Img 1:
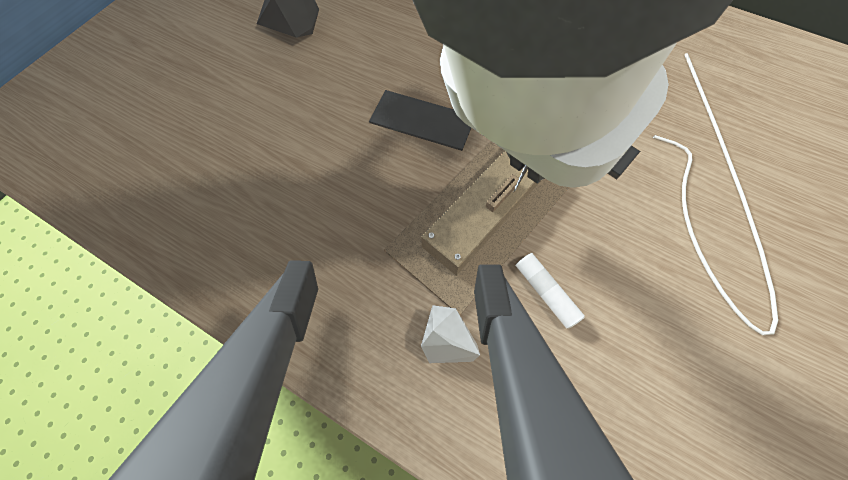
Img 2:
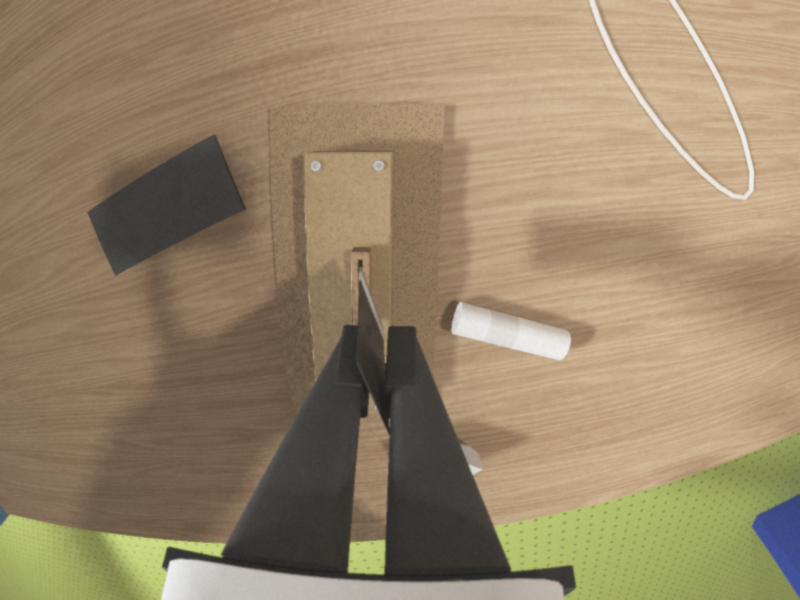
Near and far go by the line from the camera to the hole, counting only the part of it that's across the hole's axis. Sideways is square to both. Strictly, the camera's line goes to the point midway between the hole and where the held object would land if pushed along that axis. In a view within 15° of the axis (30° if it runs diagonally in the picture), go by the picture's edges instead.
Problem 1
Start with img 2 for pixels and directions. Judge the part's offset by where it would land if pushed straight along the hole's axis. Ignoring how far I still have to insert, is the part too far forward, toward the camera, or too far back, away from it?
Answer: It's too far forward.

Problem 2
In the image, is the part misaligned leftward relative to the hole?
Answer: No

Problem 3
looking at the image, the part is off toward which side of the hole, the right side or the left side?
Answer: the right side

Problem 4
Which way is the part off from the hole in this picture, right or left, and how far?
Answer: Right, 4.9 mm

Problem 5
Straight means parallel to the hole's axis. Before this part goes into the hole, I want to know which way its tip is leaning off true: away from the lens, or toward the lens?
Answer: Toward the lens

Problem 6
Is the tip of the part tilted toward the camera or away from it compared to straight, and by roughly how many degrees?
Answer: Toward the camera, 5°

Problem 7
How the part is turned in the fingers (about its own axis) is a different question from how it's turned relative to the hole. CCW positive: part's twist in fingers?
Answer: +17°

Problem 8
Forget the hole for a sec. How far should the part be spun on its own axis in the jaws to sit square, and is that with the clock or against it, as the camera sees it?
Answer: 17 degrees with the clock

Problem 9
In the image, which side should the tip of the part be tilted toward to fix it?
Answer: Right

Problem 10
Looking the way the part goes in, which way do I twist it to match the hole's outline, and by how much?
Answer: Clockwise, 17°

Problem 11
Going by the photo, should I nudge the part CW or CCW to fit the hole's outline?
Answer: Nudge it 17° CW.

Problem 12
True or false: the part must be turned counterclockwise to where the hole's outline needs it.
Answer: False
